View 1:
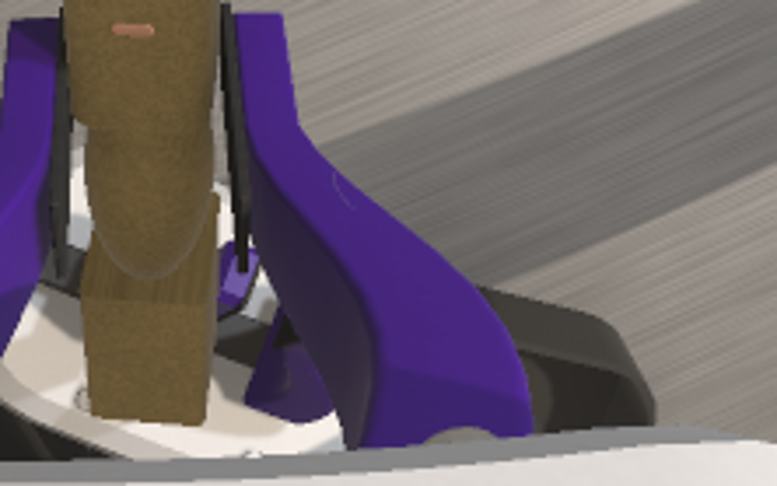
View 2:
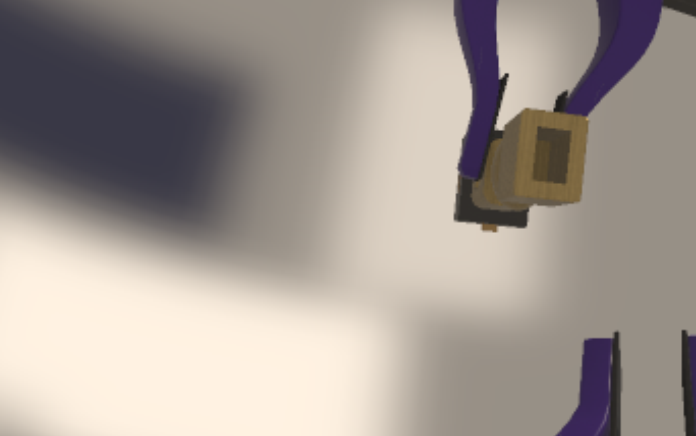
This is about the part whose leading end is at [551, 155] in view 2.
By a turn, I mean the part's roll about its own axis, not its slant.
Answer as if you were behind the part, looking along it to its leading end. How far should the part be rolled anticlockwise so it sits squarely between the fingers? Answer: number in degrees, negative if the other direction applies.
8

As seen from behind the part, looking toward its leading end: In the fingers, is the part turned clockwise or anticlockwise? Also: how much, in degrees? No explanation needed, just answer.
Clockwise, 8°

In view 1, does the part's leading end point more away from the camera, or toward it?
Away

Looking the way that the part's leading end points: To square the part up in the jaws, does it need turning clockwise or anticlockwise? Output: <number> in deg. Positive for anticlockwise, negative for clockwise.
8
